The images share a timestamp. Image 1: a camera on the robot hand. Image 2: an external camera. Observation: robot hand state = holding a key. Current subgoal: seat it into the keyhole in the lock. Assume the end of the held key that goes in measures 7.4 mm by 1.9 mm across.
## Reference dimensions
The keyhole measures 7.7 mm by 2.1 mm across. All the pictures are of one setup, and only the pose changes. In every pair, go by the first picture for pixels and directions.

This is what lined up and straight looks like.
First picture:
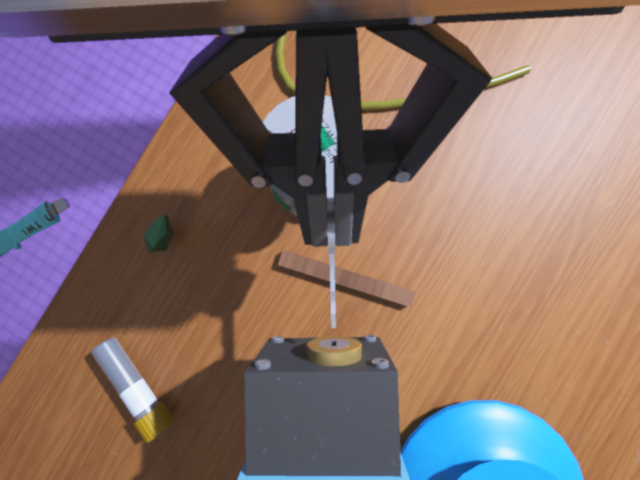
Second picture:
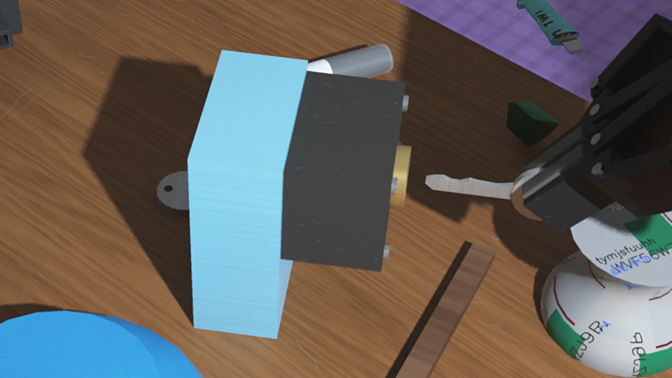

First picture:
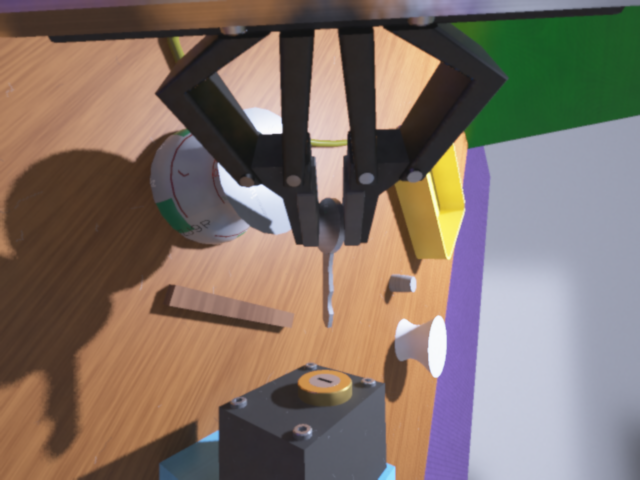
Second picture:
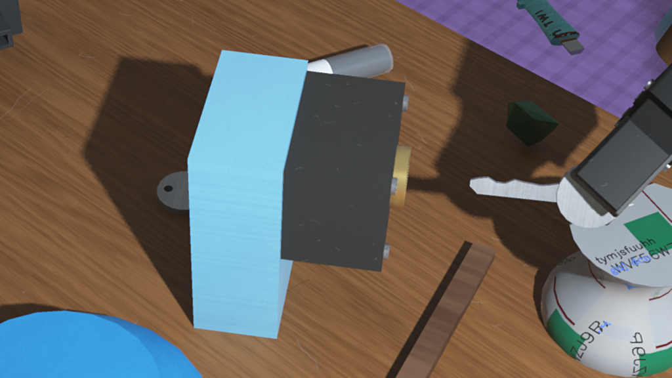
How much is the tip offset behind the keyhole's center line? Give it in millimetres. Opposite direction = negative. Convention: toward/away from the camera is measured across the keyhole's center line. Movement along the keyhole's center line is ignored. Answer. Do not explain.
-1

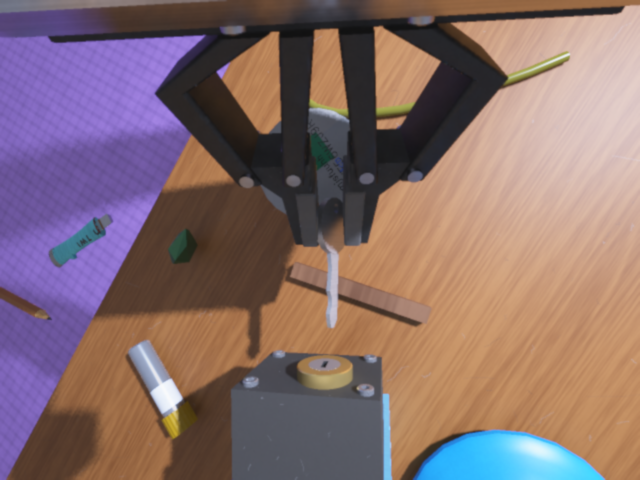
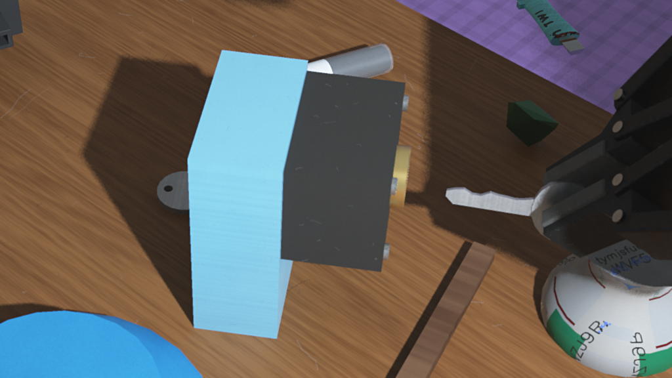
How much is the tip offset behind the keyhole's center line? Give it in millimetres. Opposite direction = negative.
2

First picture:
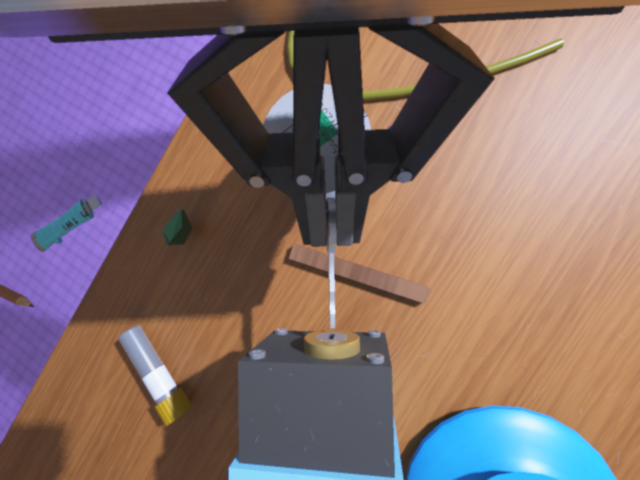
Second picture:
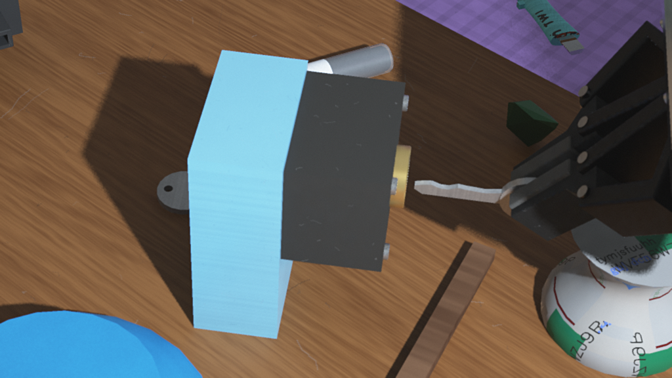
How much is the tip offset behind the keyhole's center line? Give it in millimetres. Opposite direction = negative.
3
